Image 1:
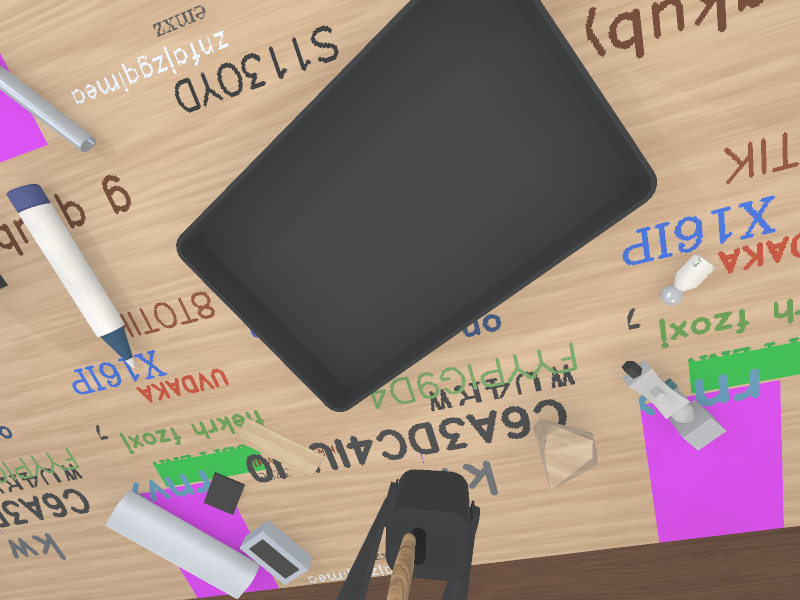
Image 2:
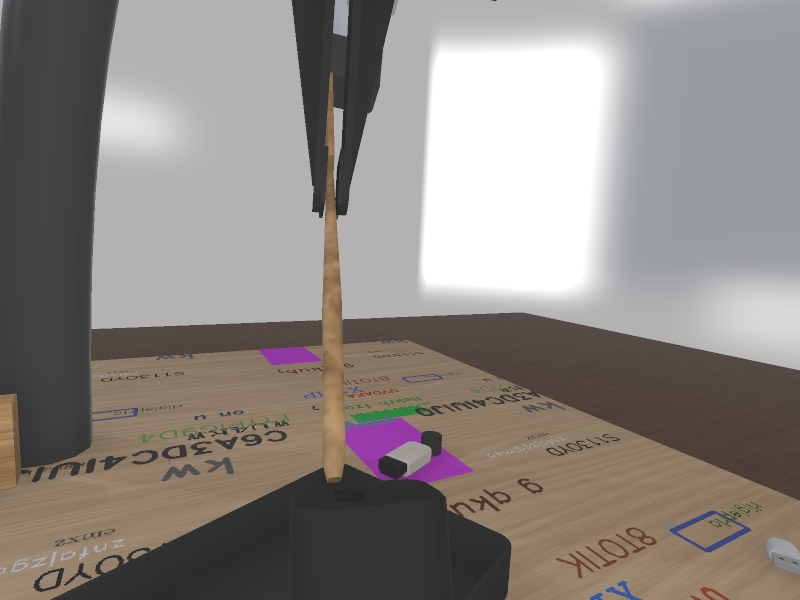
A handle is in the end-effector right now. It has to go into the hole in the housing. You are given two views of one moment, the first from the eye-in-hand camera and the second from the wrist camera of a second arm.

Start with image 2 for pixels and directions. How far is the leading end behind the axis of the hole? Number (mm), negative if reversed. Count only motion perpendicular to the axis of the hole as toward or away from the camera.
-0.1

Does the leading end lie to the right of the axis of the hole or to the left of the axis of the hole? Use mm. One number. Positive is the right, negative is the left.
-3.0

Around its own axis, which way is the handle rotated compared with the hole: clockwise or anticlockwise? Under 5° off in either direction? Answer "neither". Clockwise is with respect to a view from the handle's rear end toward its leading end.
neither

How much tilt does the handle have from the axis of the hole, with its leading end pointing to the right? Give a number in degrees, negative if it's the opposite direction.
0

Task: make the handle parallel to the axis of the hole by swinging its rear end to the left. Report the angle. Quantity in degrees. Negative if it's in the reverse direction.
0

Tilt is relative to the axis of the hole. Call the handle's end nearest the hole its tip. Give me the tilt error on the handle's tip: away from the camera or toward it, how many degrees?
Toward the camera, 17°
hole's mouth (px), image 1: (417, 546)
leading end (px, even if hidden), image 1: (408, 550)
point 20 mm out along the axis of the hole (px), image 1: (412, 581)
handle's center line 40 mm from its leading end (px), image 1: (399, 587)
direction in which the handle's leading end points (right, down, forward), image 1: [0.08, 0.28, 0.96]
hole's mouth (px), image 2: (349, 495)
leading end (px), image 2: (334, 480)
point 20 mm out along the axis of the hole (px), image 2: (346, 397)
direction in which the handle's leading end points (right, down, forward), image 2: [0.09, 0.87, -0.48]
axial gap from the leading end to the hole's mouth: 3.2 mm
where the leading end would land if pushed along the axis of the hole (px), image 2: (334, 496)
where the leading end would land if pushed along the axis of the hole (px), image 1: (409, 545)

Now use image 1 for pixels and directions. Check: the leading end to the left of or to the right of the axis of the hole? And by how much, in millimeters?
left, 3.0 mm
